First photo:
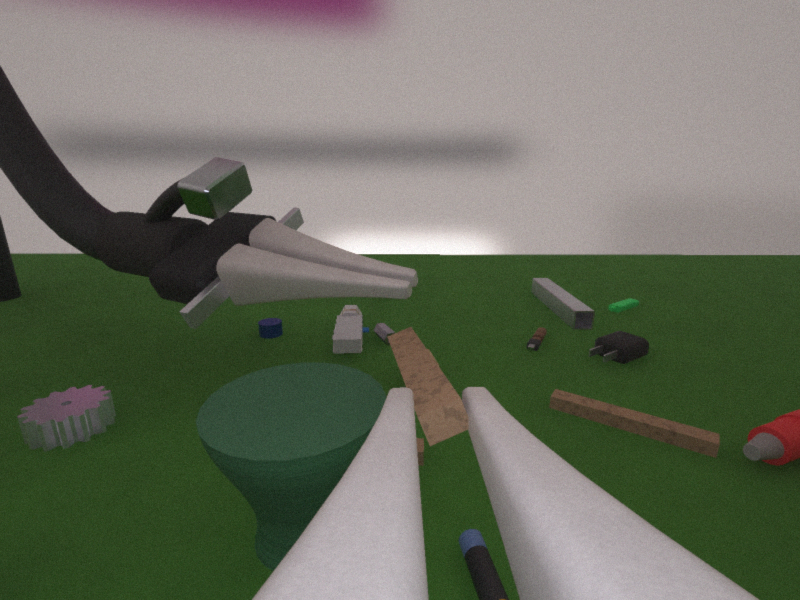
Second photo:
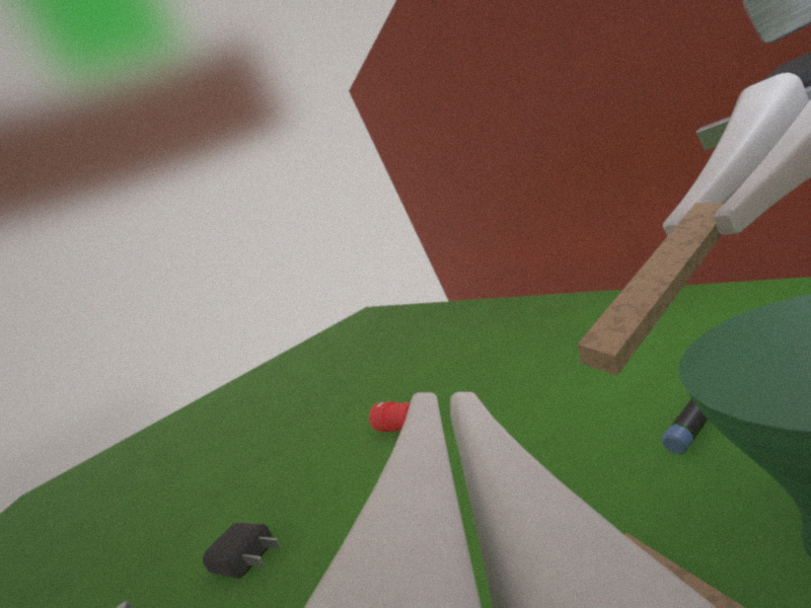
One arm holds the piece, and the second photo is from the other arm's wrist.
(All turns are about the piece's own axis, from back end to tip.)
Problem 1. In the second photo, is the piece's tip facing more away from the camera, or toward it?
Toward
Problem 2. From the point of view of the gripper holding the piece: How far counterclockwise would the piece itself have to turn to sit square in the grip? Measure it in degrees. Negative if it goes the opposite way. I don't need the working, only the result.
-21
